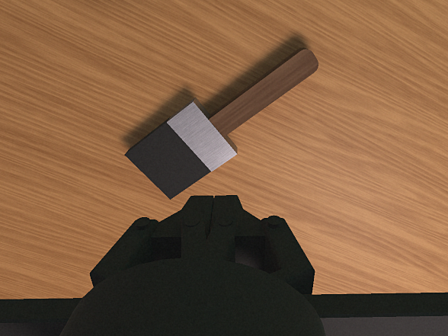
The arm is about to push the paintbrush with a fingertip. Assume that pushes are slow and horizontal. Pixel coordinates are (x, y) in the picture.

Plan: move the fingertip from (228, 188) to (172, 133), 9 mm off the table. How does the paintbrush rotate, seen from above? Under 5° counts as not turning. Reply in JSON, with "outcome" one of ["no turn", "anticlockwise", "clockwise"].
{"outcome": "clockwise"}
